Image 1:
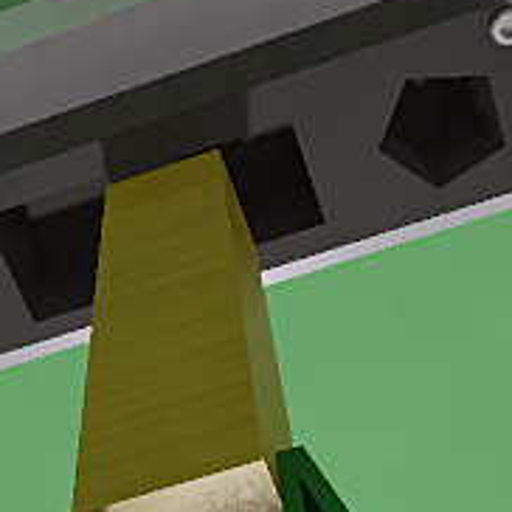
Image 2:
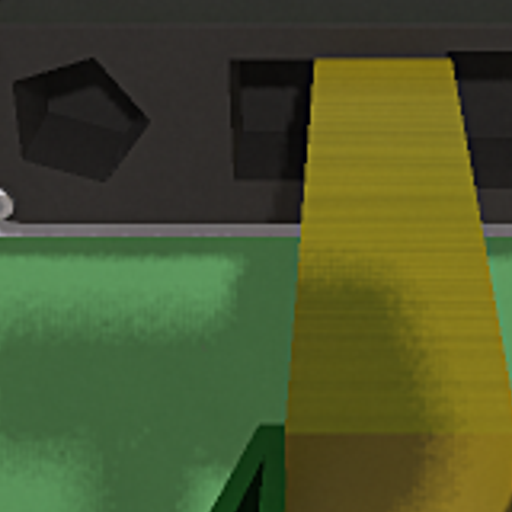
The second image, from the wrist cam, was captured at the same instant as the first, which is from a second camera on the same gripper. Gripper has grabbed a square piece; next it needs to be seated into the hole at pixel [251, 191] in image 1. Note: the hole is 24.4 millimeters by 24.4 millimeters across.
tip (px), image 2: (382, 119)
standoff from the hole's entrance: 0 mm
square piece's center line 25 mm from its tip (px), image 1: (185, 277)
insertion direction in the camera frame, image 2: [0.00, -0.40, 0.92]
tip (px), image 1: (182, 217)
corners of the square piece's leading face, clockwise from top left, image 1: (106, 186), (218, 148), (256, 248), (148, 283)
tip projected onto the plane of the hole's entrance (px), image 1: (182, 217)
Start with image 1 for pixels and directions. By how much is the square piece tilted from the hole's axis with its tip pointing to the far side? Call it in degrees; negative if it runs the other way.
1
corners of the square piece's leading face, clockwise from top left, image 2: (314, 58), (451, 59), (446, 178), (316, 177)
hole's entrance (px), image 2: (298, 121)
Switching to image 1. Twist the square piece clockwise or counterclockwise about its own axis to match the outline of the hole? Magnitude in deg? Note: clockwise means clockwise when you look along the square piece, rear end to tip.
0°
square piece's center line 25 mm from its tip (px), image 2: (385, 190)
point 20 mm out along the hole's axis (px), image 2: (293, 175)
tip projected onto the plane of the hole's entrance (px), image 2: (382, 119)
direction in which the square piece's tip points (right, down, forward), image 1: [0.00, -0.39, 0.92]
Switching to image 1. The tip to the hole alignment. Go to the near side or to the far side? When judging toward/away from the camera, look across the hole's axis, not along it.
near side
